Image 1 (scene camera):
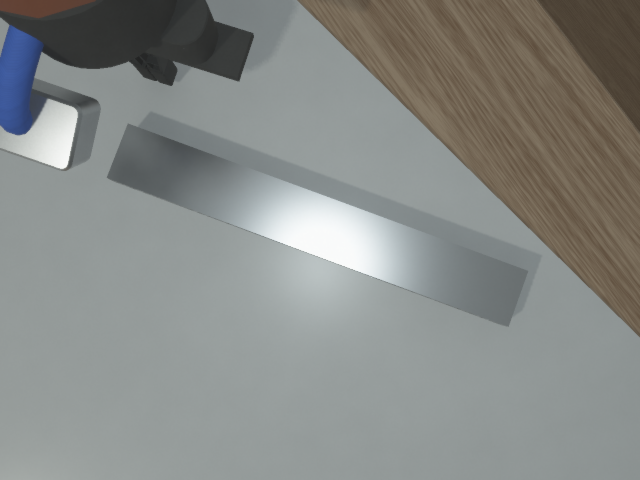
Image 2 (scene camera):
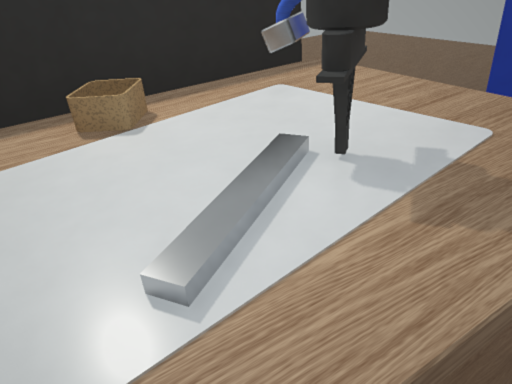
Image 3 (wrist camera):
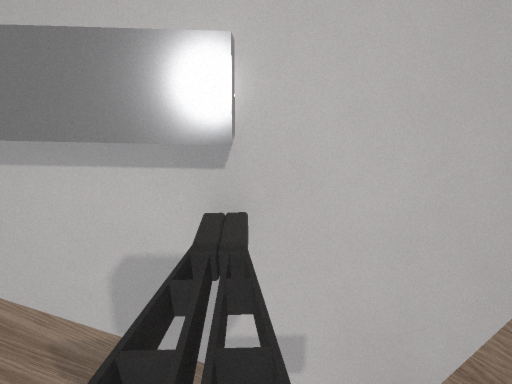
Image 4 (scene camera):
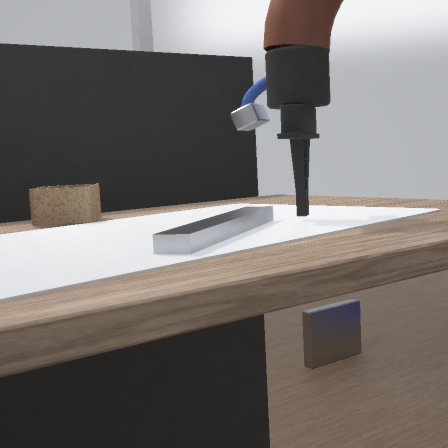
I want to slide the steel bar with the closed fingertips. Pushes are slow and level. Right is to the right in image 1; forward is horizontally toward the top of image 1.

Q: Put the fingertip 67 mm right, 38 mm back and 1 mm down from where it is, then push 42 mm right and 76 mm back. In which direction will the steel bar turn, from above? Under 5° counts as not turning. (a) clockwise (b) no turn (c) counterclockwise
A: b
